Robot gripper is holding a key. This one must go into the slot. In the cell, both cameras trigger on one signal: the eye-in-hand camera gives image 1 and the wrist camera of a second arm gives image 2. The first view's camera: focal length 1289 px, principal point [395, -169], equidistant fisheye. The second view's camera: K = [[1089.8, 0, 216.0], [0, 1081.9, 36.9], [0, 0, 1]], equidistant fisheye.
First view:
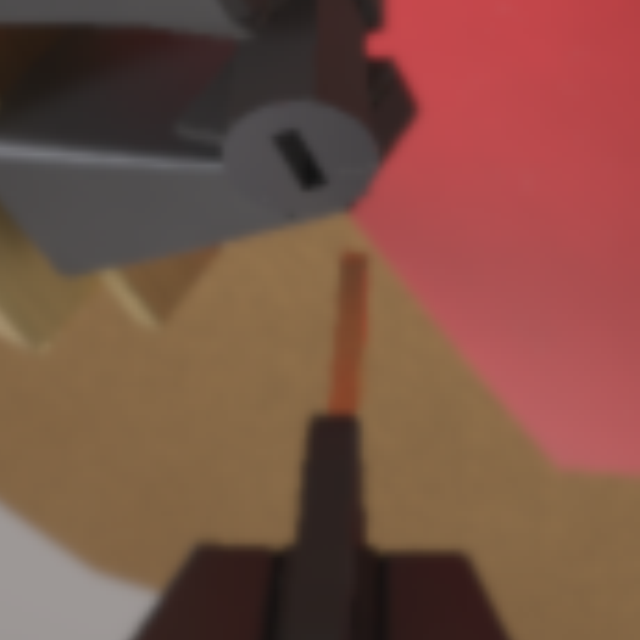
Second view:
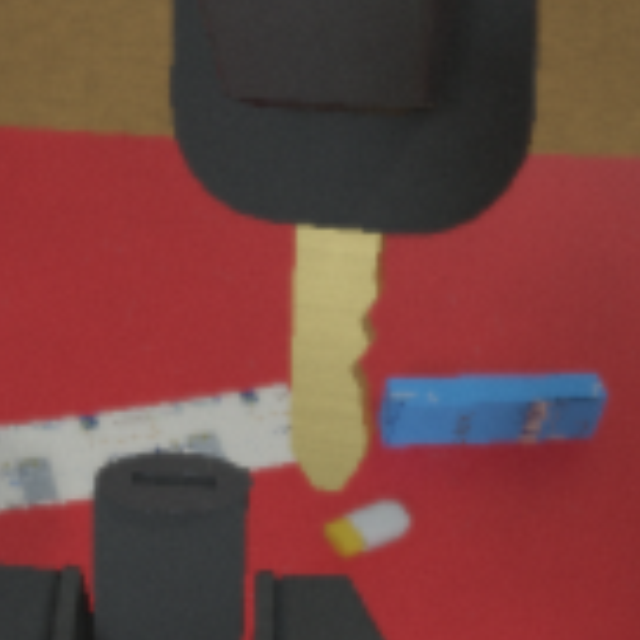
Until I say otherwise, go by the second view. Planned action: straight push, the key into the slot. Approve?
No. Swing the key's back end 3° further from the camera, pivoting on its tip. Twist it 20° anticlockwise, as seen from its back end. Shift the key 12.3 mm to the left. Then guide it straight in.
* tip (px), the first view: [356, 258]
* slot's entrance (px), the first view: [300, 160]
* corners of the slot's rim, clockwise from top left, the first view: [269, 135], [297, 127], [330, 184], [303, 191]
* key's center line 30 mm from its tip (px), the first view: [335, 574]
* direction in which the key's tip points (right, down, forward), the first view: [0.03, -0.51, 0.86]
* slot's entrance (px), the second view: [173, 480]
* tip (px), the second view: [331, 484]
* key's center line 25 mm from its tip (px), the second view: [345, 173]
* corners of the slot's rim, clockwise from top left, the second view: [132, 472], [217, 476], [215, 488], [128, 483]
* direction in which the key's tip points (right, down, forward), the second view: [-0.02, 1.00, 0.05]
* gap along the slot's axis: 0.2 mm
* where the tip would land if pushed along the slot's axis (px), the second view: [330, 486]
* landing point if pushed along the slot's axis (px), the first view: [356, 256]
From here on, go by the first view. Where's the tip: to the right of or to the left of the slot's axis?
right
